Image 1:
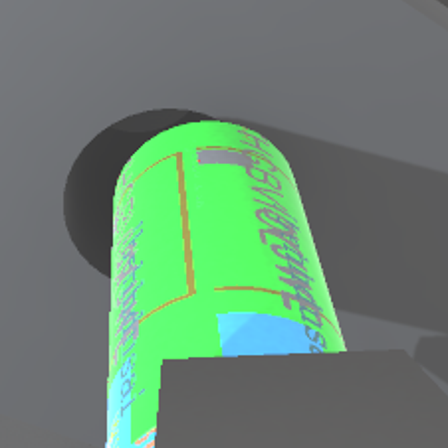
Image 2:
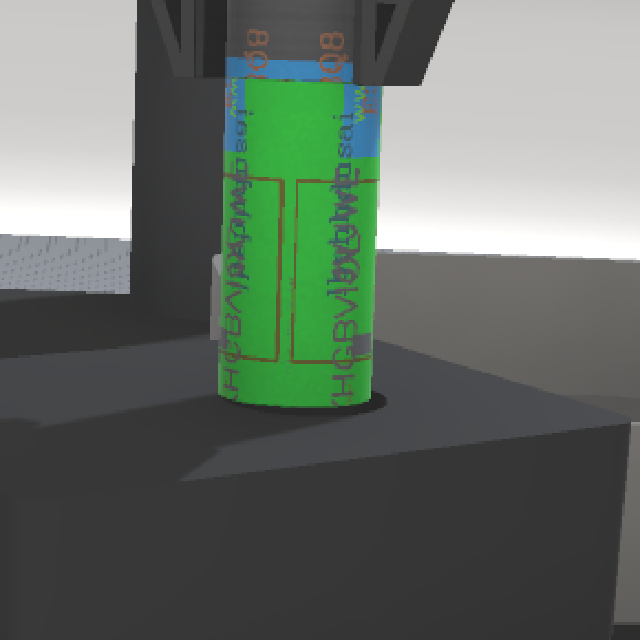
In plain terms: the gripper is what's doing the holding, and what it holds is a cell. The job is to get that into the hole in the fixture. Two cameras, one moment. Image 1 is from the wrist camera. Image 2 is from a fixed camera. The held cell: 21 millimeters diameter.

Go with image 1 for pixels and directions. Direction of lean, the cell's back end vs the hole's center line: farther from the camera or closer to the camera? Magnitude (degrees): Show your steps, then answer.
If it were straight, the cell would be seen about 30° from end-on
It's seen about 32° from end-on
Its back end leans 32 - 30 = 2° farther from the camera, so its leading end points closer to the camera
So: 2° farther

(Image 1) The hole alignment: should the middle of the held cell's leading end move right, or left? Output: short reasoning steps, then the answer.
Leading end at (204, 204), hole at (165, 206)
Gap along the axis ≈ 0.8 mm
Pushed straight in, it lands at (203, 200)
Its miss has a component of 38.4 px right
Scale that way ≈ 8.62 px/mm
Offset = 38.4 / 8.62 = 4.5 mm
So: Left
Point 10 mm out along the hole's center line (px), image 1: (174, 251)
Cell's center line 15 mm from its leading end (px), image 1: (215, 281)
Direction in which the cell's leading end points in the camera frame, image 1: [-0.03, -0.65, 0.76]
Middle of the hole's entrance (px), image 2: (303, 396)
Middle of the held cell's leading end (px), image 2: (294, 397)
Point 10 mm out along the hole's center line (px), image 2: (306, 326)
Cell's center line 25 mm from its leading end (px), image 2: (300, 214)
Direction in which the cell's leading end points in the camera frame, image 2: [-0.04, 0.97, 0.23]
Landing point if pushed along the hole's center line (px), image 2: (294, 403)

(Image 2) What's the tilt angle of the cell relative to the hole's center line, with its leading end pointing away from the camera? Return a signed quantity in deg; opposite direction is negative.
-4

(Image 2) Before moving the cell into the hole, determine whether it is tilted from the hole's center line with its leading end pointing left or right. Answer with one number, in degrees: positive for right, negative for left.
1
